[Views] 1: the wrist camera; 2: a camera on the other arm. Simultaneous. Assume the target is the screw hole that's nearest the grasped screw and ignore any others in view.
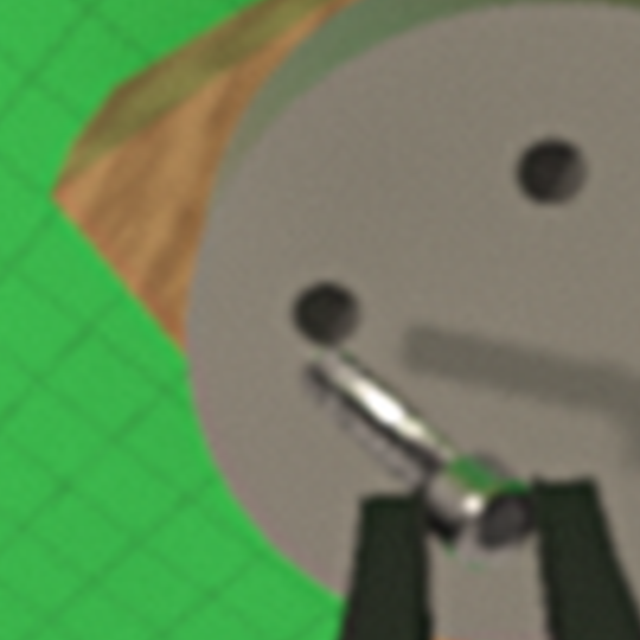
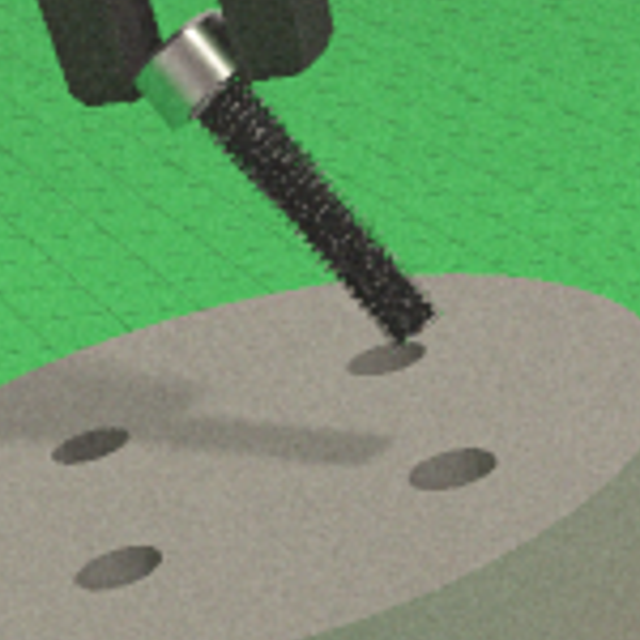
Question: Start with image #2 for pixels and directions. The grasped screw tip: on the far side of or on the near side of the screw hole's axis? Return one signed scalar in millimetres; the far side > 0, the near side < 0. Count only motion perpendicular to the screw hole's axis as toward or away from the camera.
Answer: 0.7

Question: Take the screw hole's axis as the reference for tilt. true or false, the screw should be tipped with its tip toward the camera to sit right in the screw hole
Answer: false

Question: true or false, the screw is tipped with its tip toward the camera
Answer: true

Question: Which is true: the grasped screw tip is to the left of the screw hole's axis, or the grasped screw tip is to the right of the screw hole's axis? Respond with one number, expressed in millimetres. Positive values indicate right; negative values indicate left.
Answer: 0.3

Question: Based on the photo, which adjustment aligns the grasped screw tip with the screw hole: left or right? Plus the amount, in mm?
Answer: 0.3 mm left

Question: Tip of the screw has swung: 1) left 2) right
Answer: 2

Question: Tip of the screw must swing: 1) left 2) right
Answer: 1
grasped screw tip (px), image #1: [324, 372]
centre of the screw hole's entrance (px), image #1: [326, 314]
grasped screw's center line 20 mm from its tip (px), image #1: [434, 470]
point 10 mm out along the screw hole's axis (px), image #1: [323, 358]
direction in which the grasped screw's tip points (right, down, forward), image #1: [-0.55, -0.50, 0.67]
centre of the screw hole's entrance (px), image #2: [452, 469]
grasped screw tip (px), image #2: [420, 333]
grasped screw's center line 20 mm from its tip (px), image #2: [256, 141]
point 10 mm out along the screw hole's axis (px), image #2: [422, 355]
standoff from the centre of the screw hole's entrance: 11.6 mm
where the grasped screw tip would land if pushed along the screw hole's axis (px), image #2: [455, 465]
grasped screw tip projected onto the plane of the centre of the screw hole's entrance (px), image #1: [327, 320]
